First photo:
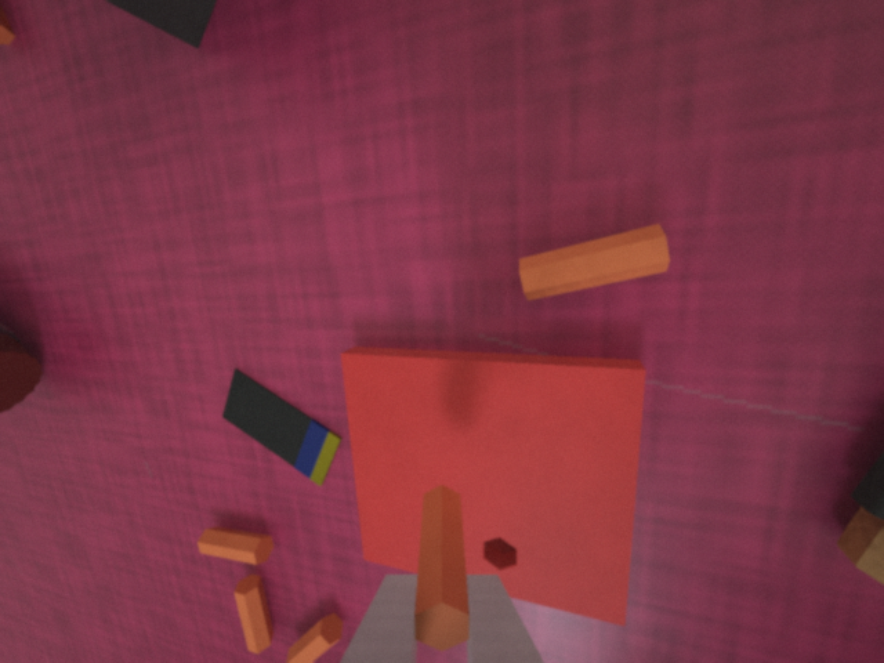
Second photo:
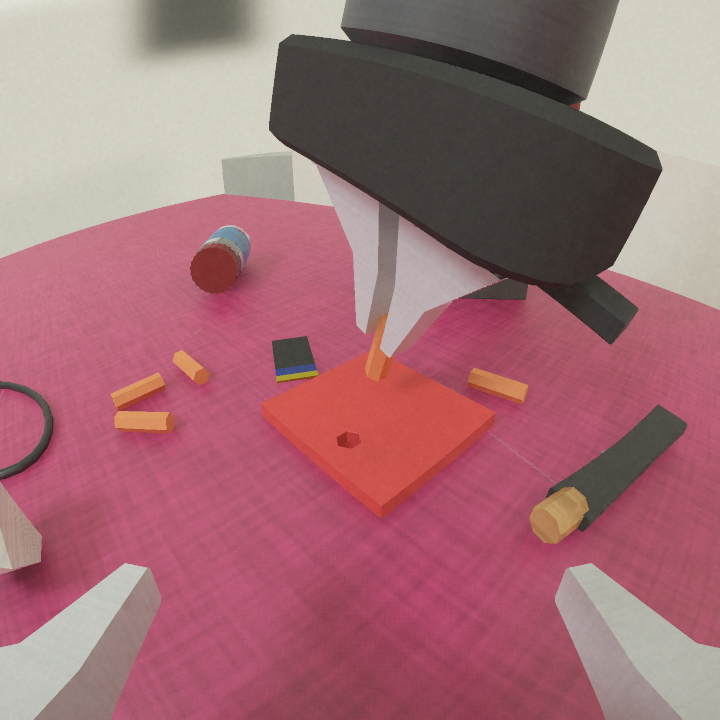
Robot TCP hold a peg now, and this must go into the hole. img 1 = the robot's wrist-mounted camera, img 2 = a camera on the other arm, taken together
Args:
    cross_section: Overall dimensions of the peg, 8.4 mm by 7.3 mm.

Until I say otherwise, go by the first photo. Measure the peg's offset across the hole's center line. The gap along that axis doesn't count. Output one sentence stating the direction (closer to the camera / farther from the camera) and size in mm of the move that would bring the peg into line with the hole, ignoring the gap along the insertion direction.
Move it 17.8 mm farther from the camera.
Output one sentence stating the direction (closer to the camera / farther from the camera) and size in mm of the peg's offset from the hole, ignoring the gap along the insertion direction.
The peg is 17.8 mm closer to the camera.
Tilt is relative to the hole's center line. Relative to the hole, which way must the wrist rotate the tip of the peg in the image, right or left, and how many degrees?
Right, 18 degrees
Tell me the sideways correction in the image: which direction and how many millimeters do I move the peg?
Right, 14.8 mm
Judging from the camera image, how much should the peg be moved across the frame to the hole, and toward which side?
14.8 mm toward the right
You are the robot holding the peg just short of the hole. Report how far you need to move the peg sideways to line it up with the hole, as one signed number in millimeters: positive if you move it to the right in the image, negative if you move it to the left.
+14.8 mm
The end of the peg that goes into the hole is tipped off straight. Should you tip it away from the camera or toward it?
toward
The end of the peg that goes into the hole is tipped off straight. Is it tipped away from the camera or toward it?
away
